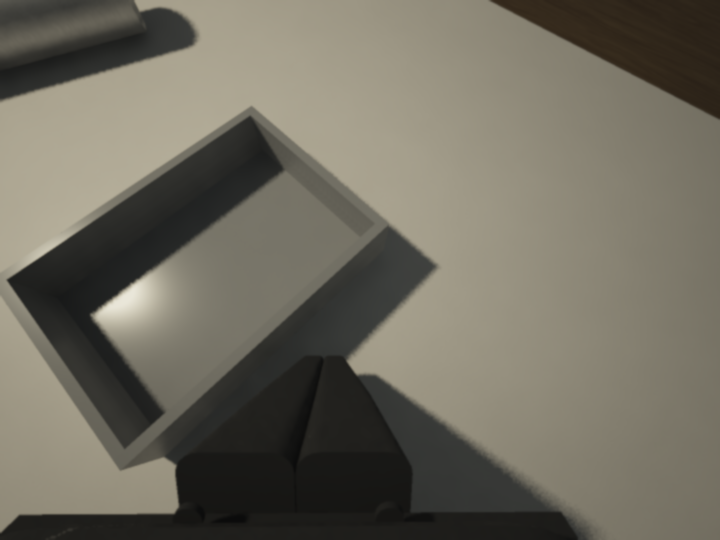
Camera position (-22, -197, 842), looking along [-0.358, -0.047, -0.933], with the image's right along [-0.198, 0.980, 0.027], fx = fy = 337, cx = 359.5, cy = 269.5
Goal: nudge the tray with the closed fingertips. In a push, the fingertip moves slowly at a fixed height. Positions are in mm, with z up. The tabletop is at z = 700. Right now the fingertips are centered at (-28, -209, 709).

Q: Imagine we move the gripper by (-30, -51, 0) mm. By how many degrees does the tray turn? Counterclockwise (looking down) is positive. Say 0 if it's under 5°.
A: 0

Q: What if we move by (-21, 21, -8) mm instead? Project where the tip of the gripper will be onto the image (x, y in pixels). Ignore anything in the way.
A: (385, 335)
